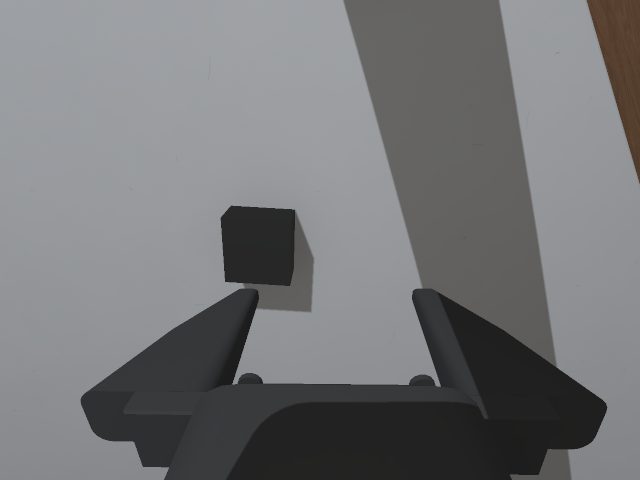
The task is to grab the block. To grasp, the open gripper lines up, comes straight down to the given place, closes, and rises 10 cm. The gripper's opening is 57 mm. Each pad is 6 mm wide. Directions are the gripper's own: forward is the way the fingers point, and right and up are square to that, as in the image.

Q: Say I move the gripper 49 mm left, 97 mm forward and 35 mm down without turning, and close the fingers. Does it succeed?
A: Yes.

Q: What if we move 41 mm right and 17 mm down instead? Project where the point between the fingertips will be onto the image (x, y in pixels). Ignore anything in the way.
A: (441, 332)

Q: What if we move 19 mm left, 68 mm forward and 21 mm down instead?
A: (301, 262)

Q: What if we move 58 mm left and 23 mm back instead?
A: (152, 334)

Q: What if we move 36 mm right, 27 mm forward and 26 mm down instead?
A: (411, 311)

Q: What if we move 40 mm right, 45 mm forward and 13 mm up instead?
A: (420, 218)

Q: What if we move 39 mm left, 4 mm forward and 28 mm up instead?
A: (222, 222)

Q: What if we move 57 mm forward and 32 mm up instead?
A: (333, 173)

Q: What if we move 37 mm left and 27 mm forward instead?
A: (252, 261)
